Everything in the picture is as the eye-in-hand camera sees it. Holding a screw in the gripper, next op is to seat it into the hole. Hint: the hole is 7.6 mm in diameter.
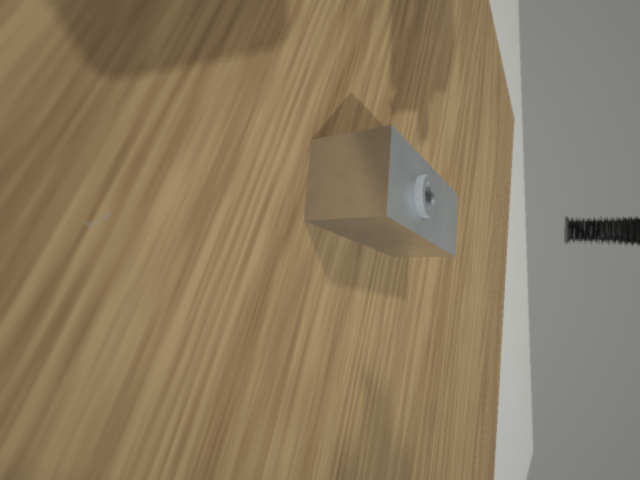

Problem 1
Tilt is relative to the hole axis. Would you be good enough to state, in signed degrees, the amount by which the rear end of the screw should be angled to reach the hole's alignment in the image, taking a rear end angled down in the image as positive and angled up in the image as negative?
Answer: -3°
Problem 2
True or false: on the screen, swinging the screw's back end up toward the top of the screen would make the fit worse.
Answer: False
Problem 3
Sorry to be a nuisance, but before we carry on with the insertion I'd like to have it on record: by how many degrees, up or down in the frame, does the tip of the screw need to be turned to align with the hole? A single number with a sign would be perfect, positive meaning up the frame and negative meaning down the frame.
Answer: -3°
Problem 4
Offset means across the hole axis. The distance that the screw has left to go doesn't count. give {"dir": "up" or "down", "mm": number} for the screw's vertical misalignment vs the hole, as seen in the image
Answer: {"dir": "down", "mm": 10.6}
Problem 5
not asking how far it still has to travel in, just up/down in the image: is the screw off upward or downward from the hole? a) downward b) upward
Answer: a
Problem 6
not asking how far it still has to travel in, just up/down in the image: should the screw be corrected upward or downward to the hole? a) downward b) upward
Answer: b
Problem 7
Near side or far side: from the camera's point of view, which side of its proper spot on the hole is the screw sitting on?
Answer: Near side
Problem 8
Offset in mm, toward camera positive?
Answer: 26.3 mm
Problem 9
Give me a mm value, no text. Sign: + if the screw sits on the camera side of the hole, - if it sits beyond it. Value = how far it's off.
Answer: 26.3
